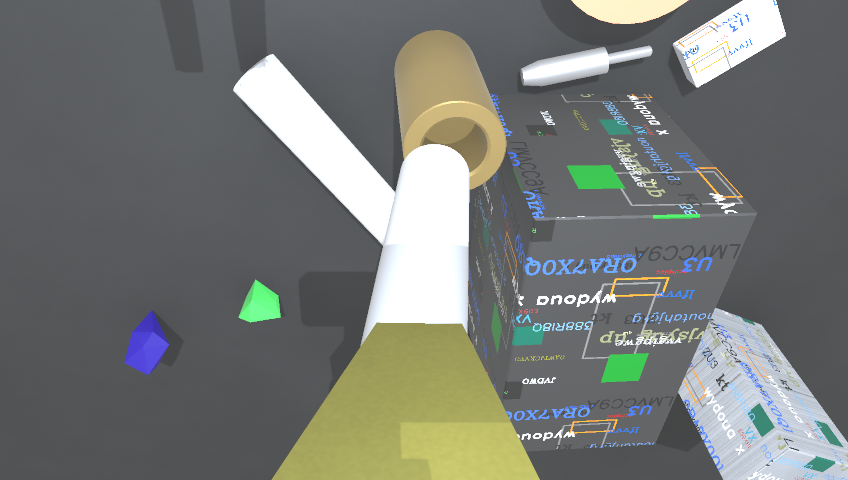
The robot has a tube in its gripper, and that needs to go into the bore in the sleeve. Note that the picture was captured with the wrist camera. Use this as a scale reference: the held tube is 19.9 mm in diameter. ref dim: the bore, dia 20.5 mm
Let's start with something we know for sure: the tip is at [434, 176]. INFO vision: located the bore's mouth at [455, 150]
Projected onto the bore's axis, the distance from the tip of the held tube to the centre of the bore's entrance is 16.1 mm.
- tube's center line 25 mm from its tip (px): [429, 221]
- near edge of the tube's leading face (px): [427, 144]
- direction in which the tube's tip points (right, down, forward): [0.07, -0.54, 0.84]
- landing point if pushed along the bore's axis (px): [429, 148]
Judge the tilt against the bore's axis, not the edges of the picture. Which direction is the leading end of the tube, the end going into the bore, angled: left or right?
right
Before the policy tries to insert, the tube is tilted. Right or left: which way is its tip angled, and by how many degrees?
Right, 8 degrees
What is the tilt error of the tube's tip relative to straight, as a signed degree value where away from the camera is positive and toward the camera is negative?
+6°
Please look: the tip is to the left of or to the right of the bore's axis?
left
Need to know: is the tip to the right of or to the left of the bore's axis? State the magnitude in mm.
7.6 mm left
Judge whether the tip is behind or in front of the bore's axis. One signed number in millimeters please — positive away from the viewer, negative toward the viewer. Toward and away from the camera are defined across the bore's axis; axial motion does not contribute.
-2.3
